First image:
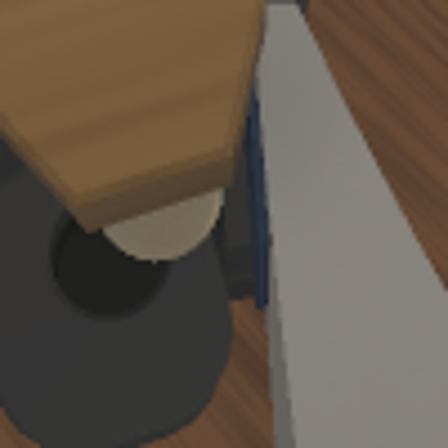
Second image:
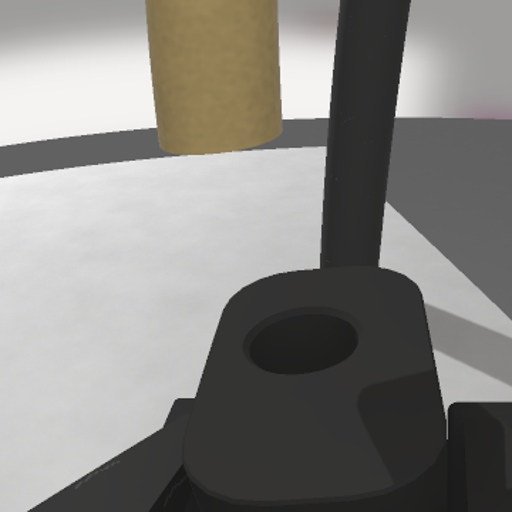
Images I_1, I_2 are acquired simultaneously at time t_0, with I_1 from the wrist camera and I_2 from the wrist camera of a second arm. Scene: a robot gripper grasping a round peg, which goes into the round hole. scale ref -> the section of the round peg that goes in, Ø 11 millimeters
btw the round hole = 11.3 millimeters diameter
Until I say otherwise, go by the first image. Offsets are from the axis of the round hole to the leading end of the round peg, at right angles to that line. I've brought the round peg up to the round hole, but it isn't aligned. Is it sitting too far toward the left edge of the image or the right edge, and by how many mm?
The right edge, 5 mm
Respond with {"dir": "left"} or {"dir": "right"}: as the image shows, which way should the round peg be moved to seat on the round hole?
{"dir": "left"}
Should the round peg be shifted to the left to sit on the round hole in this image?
Yes
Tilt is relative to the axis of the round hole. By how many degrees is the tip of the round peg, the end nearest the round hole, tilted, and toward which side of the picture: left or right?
2.9° to the right
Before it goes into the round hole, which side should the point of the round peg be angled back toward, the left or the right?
It should be angled back toward the left.
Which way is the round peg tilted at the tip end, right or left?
Right
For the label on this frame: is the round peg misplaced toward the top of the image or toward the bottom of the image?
Top
